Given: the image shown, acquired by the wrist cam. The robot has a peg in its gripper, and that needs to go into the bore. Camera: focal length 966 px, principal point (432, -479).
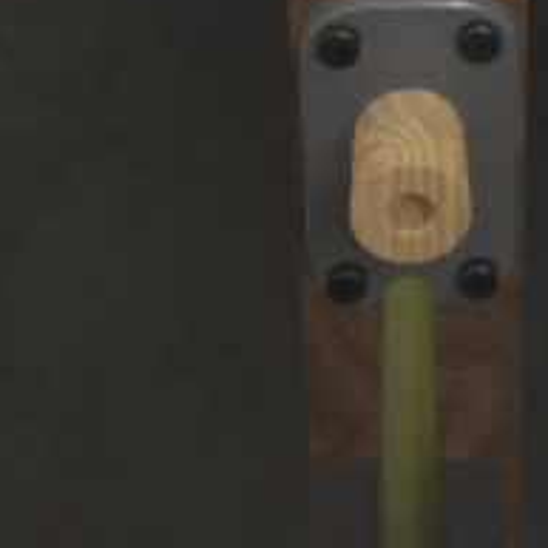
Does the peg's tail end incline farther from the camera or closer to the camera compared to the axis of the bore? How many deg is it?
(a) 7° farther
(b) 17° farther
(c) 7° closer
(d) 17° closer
c
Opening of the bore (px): (410, 215)
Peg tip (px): (407, 298)
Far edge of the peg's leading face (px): (407, 320)
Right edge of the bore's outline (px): (433, 214)
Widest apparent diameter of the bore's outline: 46 px
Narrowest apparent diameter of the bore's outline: 37 px
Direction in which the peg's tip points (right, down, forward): [-0.03, -0.12, 0.99]
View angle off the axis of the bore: 49°
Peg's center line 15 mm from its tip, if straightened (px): (408, 452)
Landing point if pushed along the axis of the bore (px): (406, 211)
